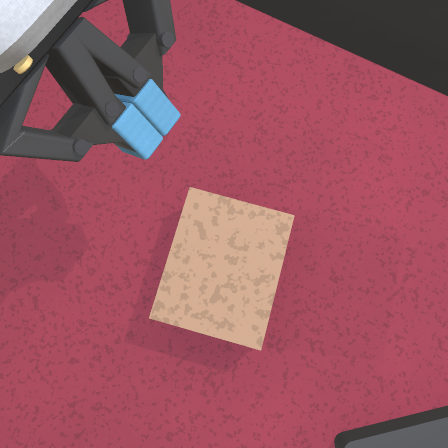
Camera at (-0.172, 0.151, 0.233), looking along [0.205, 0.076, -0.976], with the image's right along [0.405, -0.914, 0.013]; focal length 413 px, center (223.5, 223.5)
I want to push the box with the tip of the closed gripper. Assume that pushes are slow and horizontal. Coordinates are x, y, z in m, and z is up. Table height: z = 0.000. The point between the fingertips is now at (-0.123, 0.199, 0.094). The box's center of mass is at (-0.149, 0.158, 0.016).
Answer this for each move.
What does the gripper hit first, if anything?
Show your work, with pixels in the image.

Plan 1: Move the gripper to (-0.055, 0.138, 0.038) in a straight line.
Path of the gripper's tip: (151, 133) to (332, 113)
Height above the table: 0.094 m to 0.038 m
Nothing is in the way.
Answer: Nothing
